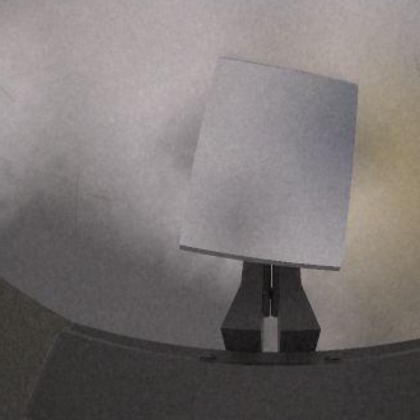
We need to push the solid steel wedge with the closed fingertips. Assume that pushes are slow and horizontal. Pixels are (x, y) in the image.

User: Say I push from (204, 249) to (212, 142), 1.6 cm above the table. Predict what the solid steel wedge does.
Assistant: It slides, and turns clockwise by about 55° (seen from above).
